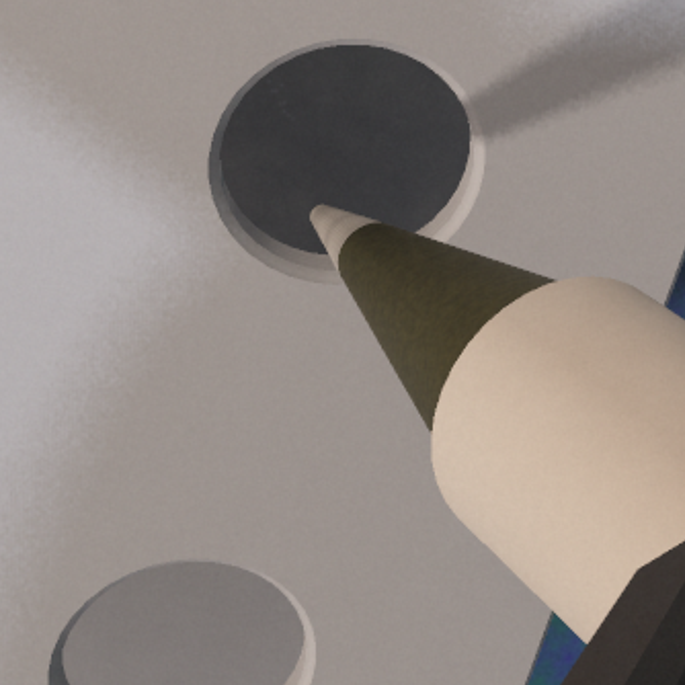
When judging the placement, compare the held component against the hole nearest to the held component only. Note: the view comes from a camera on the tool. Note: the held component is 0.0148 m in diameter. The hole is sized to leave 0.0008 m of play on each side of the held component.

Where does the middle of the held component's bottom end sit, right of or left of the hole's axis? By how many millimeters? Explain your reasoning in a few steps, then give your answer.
Leading end at (321, 215), hole at (349, 163)
Gap along the axis ≈ 2.1 mm
Pushed straight in, it lands at (319, 201)
Its miss has a component of 33.6 px left
Scale that way ≈ 15.69 px/mm
Offset = 33.6 / 15.69 = 2.1 mm
=> 2.1 mm left
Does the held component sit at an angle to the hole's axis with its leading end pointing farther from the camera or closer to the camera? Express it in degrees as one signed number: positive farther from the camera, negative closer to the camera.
3
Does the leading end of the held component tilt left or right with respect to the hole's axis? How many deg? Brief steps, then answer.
Leading end at (321, 215)
30 mm back along its center line: (536, 389)
If it were straight, that would be at (343, 464)
The difference has a component of 201.3 px right
At about 19.54 px/mm, that's 201.3 / 19.54 = 10.3 mm
Its tail end leans asin(10.3 / 30) = 20° that way, so its leading end points left
=> 20 degrees left
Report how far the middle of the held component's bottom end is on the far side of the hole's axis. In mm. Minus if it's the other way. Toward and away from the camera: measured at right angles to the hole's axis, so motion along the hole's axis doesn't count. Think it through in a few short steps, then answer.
Leading end at (321, 215), hole at (349, 163)
Gap along the axis ≈ 2.1 mm
Pushed straight in, it lands at (319, 201)
Its miss has a component of 33.8 px farther from the camera
Scale that way ≈ 13.73 px/mm
Offset = 33.8 / 13.73 = 2.5 mm
=> 2.5
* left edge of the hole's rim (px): (220, 180)
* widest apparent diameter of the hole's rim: 257 px
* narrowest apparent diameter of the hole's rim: 224 px
